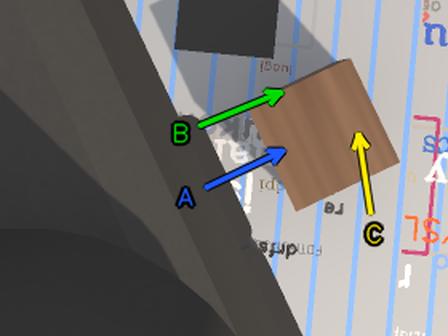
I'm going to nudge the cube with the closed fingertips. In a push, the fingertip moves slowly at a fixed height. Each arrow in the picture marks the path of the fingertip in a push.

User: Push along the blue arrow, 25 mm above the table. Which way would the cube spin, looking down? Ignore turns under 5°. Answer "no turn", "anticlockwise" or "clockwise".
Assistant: no turn

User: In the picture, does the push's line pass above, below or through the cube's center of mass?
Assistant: Through it

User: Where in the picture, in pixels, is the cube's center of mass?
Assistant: [317, 130]

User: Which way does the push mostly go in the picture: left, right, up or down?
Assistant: right

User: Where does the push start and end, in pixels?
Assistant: From [206, 187] to [282, 151]
